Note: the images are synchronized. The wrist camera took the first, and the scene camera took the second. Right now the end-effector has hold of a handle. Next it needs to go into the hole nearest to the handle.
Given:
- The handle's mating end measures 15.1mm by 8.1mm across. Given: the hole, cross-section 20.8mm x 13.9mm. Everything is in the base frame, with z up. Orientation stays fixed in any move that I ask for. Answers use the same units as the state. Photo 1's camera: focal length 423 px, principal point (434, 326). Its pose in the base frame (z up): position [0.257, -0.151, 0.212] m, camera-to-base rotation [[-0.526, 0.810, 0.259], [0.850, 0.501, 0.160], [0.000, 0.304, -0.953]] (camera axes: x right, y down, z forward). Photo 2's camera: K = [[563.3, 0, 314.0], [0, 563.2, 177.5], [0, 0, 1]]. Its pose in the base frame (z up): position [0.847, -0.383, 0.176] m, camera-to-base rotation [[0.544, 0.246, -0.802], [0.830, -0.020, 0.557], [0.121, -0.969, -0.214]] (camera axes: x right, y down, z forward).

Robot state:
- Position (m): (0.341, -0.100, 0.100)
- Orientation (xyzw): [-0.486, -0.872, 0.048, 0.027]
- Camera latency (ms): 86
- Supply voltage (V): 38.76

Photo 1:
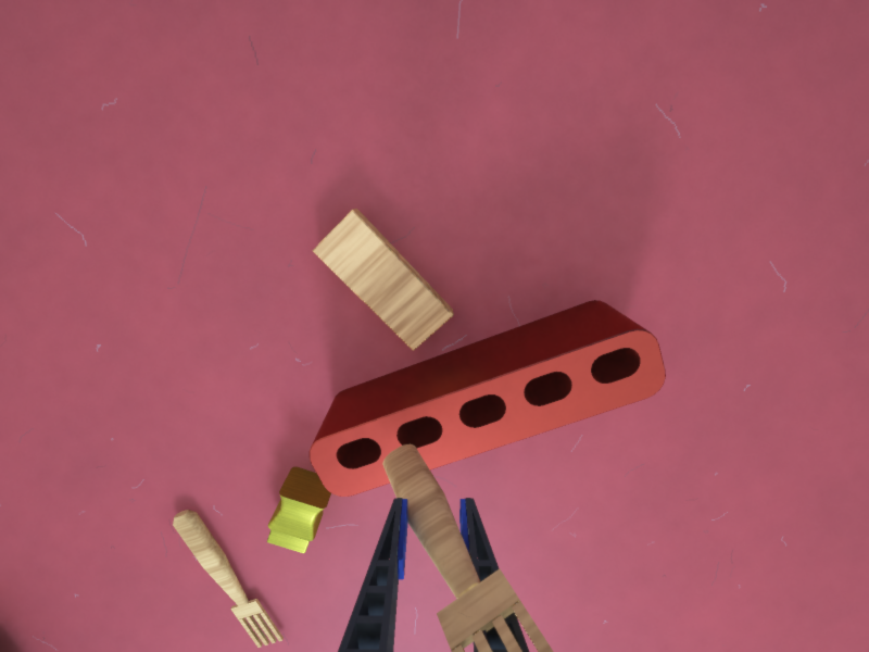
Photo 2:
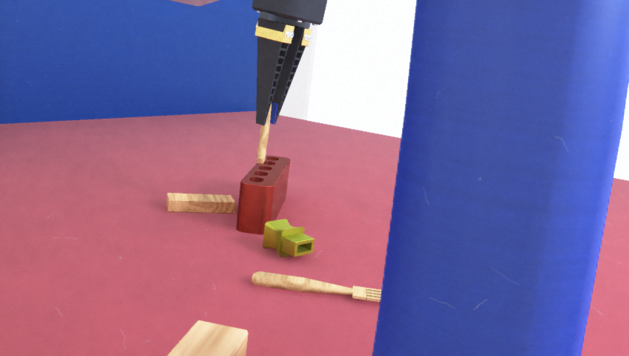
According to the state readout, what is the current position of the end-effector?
(0.341, -0.100, 0.100)
